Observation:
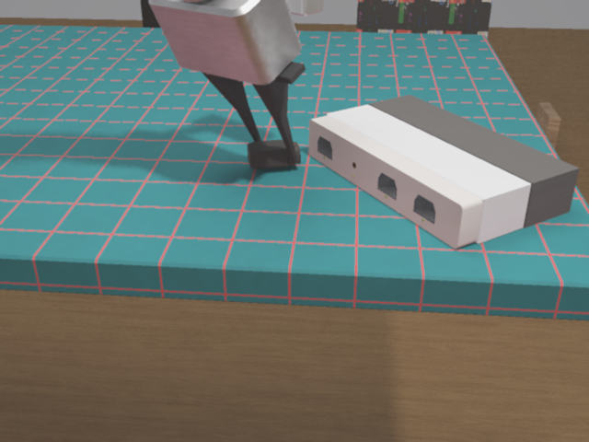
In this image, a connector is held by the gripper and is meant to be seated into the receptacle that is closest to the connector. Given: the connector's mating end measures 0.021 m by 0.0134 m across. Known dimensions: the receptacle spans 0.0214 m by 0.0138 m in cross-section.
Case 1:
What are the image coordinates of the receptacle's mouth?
(324, 147)

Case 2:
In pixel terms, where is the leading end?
(298, 151)

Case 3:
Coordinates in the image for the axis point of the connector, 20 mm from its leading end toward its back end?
(275, 153)

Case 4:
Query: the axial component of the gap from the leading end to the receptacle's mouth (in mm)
20.2 mm

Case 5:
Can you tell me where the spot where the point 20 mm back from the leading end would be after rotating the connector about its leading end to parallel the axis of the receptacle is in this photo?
(278, 156)

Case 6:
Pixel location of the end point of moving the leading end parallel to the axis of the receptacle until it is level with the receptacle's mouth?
(317, 147)

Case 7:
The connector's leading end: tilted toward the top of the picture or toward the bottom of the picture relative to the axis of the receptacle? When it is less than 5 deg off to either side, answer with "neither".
down

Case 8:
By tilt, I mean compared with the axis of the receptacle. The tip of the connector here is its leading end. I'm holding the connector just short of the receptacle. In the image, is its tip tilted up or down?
Down

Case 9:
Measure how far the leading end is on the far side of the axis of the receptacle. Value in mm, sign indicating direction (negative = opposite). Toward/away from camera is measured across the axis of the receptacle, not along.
11.5

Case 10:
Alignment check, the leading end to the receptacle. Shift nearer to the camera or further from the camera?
nearer

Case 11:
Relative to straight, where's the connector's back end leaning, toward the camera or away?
It's leaning away from the camera.

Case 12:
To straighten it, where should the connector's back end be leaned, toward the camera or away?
It should be leaned toward the camera.

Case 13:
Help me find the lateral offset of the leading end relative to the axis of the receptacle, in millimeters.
11.6 mm
